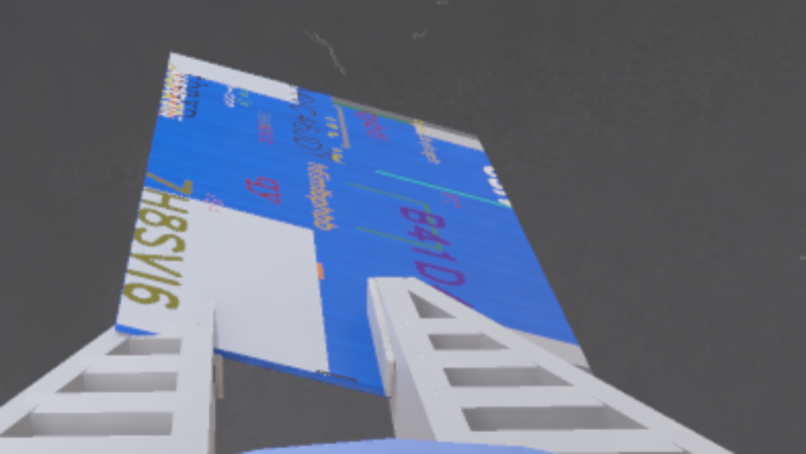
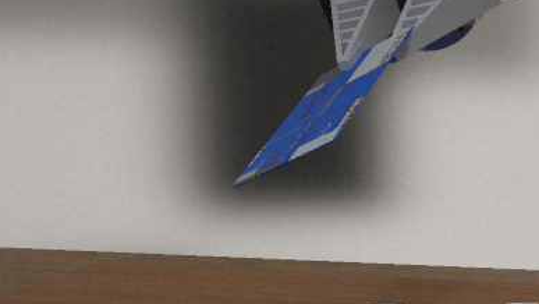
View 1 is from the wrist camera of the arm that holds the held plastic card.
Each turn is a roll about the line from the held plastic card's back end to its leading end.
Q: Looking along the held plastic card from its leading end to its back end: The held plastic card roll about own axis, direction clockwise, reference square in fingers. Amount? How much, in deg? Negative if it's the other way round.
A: -16.7
